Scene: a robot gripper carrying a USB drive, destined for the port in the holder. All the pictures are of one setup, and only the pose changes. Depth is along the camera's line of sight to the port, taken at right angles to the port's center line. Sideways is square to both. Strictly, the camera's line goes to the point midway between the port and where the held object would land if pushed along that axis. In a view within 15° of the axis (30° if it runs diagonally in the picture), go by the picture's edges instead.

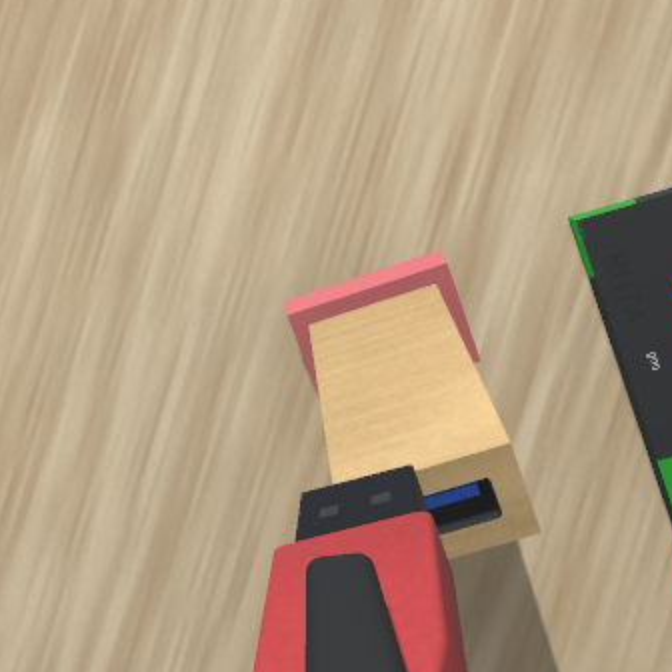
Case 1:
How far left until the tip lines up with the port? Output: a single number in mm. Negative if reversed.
-7.1
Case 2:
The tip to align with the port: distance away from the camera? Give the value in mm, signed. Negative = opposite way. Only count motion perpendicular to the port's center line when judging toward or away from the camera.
4.4
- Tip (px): [362, 497]
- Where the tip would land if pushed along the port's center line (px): [361, 492]
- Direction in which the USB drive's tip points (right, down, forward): [0.18, -0.13, 0.97]
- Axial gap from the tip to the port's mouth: 0.9 mm

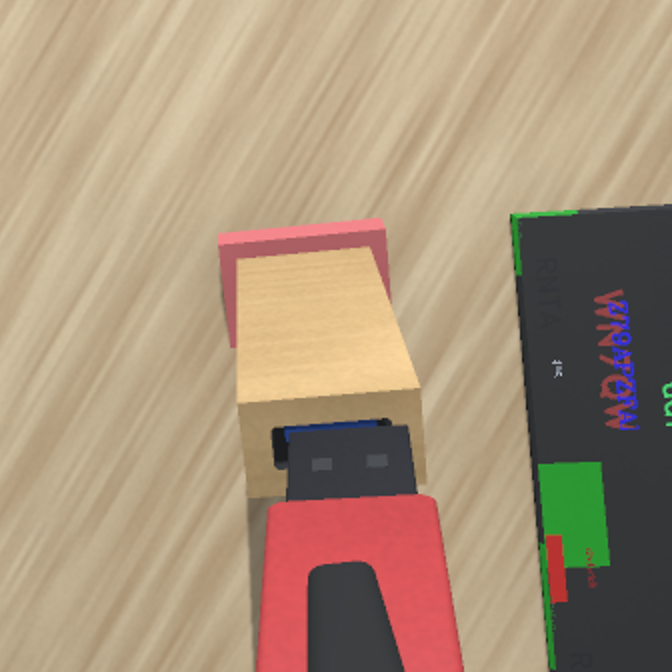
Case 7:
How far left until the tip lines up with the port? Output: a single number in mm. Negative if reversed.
1.8
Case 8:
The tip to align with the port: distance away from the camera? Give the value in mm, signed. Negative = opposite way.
0.7
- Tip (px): [350, 445]
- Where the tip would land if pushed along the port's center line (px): [348, 435]
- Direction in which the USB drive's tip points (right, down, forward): [0.13, -0.33, 0.94]
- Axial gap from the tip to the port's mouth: 1.8 mm

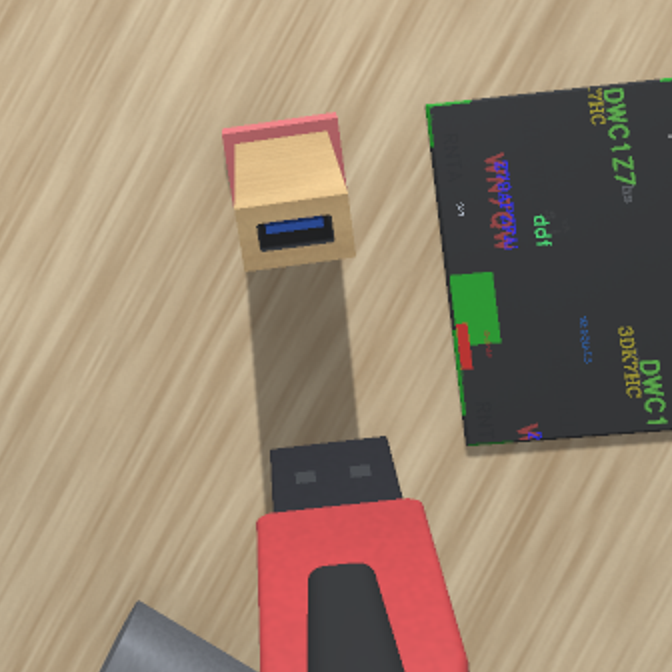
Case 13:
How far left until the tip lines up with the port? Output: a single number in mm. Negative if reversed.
0.0
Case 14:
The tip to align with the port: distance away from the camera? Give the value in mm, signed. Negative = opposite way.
0.0
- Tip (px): [330, 460]
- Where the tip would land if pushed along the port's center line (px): [295, 233]
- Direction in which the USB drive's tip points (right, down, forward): [0.05, -0.27, 0.96]
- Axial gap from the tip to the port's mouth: 65.1 mm

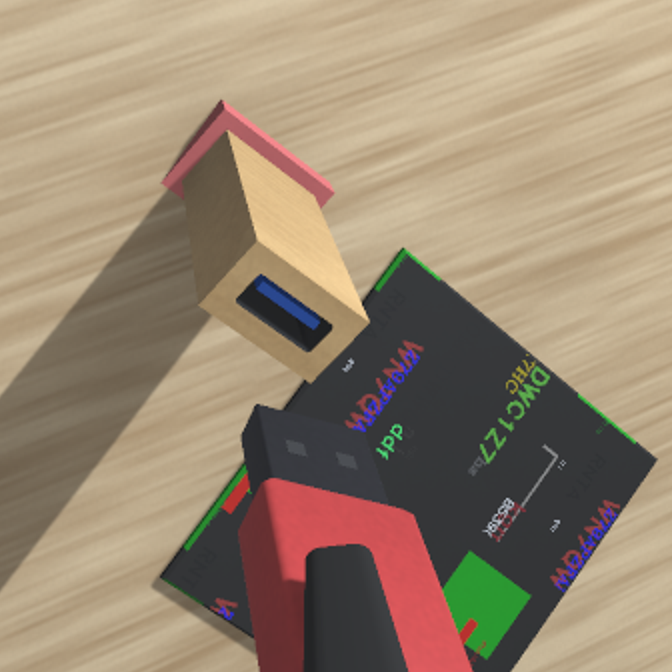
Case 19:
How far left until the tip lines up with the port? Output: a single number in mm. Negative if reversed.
-1.7
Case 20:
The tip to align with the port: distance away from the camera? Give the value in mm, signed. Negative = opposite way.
1.0
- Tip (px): [302, 433]
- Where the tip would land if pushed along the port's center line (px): [269, 311]
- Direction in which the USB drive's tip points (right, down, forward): [-0.07, -0.39, 0.92]
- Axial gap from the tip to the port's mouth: 24.3 mm

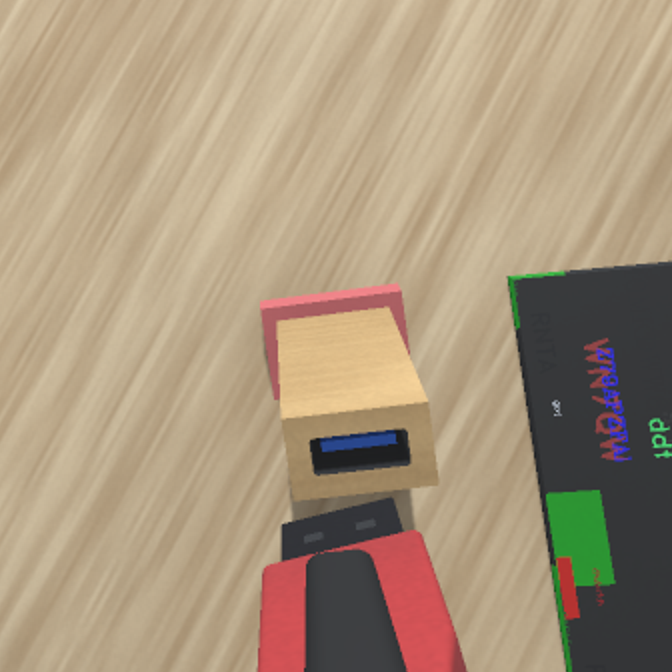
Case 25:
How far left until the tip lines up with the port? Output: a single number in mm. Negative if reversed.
-3.6
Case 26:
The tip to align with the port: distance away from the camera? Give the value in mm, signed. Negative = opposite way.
3.6
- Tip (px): [342, 530]
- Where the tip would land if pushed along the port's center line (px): [327, 430]
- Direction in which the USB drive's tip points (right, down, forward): [0.10, 0.00, 0.99]
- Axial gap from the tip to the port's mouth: 24.5 mm

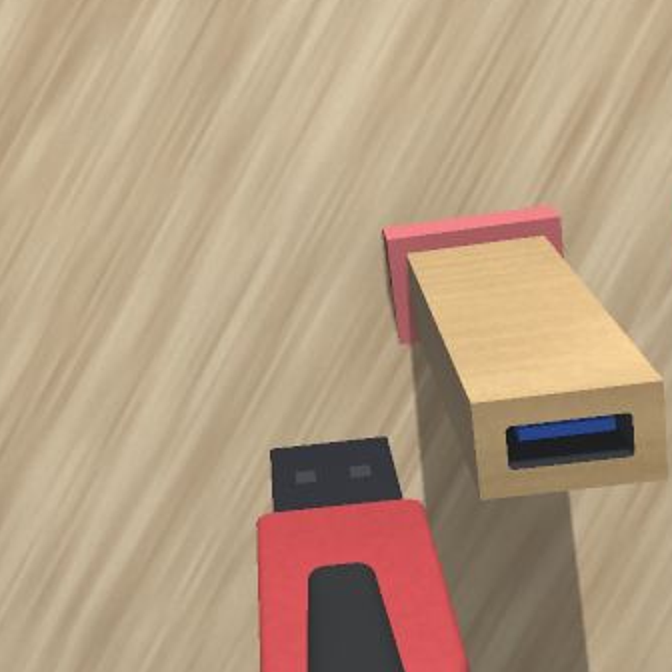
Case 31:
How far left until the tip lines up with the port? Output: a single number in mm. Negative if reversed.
-23.3
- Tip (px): [330, 460]
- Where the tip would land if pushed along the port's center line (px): [330, 459]
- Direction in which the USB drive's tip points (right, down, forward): [0.05, -0.27, 0.96]
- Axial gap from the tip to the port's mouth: 0.2 mm
